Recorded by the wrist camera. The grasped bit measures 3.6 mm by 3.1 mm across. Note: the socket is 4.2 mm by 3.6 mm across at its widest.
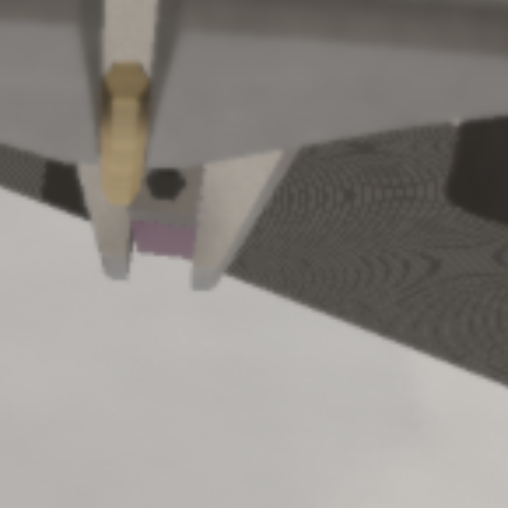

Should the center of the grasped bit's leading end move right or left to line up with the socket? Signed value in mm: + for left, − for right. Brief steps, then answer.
Tip at (120, 188), socket at (165, 181)
Gap along the axis ≈ 3.3 mm
Pushed straight in, it lands at (122, 196)
Its miss has a component of 43.5 px left
Scale that way ≈ 10.24 px/mm
Offset = 43.5 / 10.24 = 4.2 mm
Answer: -4.2
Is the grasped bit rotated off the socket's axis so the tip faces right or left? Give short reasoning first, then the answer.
Tip at (120, 188)
30 mm back along its center line: (125, 90)
If it were straight, that would be at (96, 94)
The difference has a component of 29.3 px right
At about 13.83 px/mm, that's 29.3 / 13.83 = 2.1 mm
Its rear end leans asin(2.1 / 30) = 4° that way, so its tip points left
Answer: left
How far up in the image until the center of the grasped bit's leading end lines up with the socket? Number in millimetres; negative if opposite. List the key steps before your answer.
Tip at (120, 188), socket at (165, 181)
Gap along the axis ≈ 3.3 mm
Pushed straight in, it lands at (122, 196)
Its miss has a component of 14.1 px down in the image
Scale that way ≈ 9.97 px/mm
Offset = 14.1 / 9.97 = 1.4 mm
Answer: 1.4
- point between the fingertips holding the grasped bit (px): (124, 125)
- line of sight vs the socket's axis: 14 degrees
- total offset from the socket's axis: 4.5 mm
